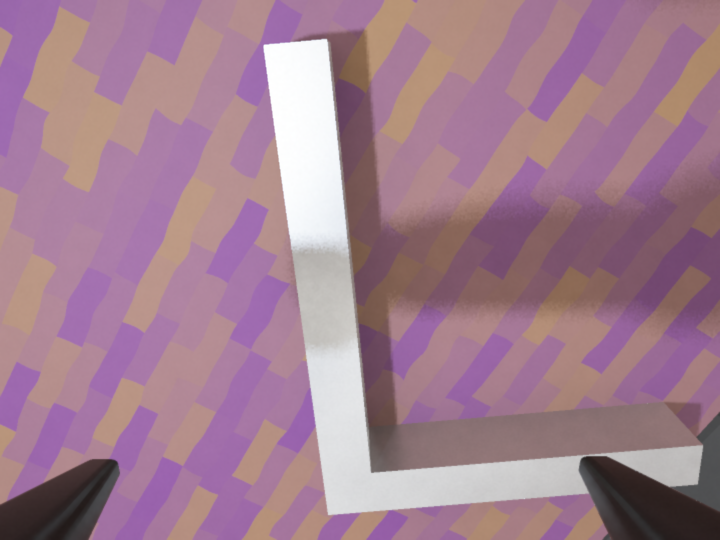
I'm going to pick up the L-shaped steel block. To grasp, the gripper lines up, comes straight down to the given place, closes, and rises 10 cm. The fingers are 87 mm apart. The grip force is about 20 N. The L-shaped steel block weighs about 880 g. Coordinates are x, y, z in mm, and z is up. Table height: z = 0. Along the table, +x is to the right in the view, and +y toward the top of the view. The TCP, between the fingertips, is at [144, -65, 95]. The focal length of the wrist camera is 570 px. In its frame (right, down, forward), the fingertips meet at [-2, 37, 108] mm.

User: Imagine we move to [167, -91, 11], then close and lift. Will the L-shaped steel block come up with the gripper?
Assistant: Yes.
